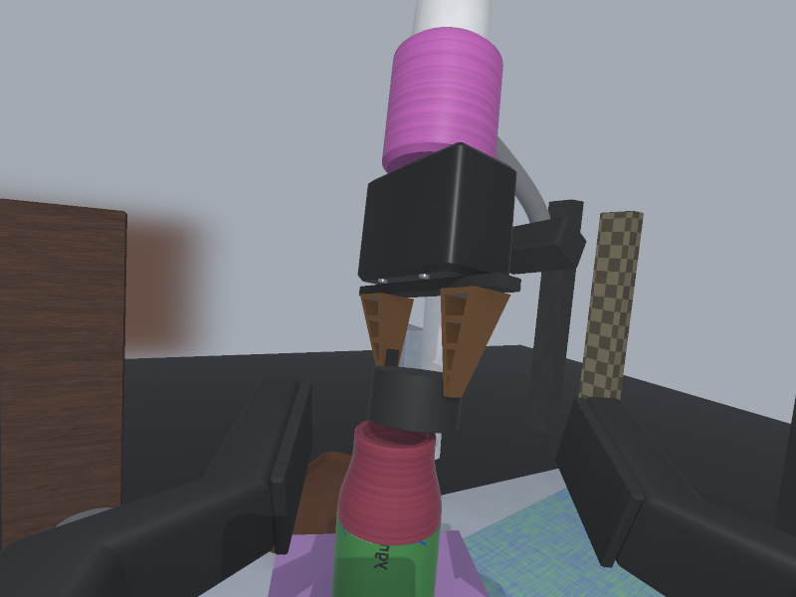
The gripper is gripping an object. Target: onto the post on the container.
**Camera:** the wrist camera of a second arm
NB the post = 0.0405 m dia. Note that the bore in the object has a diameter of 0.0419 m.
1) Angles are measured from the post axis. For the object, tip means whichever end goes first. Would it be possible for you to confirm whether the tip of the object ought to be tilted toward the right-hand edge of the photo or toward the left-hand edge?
It ought to be tilted toward the right-hand edge.

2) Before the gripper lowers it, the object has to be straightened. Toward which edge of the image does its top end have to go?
Left

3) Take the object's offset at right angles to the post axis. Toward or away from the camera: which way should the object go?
Toward the camera

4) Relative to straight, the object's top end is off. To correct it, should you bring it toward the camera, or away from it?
toward
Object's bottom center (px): [412, 422]
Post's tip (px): [395, 431]
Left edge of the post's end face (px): [356, 428]
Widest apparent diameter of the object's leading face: 92 px
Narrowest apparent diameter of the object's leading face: 18 px
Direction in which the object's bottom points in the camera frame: [-0.12, 0.99, -0.08]
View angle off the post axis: 68.0°
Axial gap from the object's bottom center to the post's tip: 4 mm
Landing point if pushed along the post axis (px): [411, 430]
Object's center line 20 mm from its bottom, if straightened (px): [415, 382]
